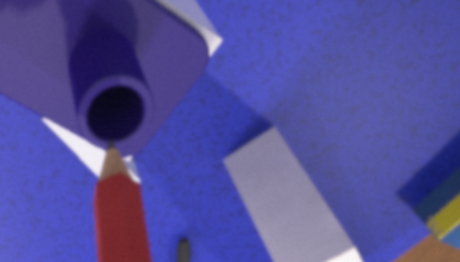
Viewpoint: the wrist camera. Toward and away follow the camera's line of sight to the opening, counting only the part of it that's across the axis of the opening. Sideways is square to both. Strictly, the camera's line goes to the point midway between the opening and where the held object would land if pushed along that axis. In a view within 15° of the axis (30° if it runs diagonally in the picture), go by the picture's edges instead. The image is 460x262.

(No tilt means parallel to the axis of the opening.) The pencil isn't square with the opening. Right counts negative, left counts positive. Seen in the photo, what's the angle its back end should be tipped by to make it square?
-4°
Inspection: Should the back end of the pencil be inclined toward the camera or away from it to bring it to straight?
The back end should be inclined 3° toward the camera.
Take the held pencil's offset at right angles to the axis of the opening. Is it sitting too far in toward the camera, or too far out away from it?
Too far out away from it
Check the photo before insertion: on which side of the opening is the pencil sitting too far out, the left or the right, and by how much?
The left, 2.7 mm
